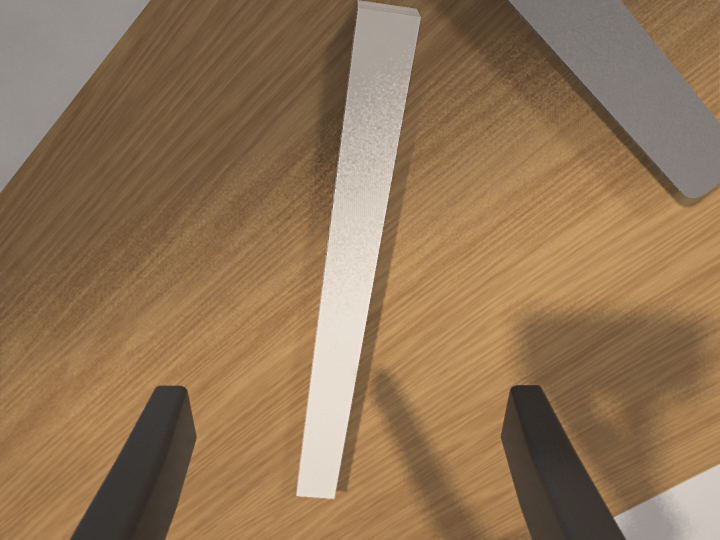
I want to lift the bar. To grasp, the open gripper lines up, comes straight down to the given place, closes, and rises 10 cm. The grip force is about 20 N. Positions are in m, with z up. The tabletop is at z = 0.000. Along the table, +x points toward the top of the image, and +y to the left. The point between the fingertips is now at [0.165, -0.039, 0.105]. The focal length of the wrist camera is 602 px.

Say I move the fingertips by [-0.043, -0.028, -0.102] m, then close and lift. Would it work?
No

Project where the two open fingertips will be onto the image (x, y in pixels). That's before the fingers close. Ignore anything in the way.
[344, 294] and [506, 294]
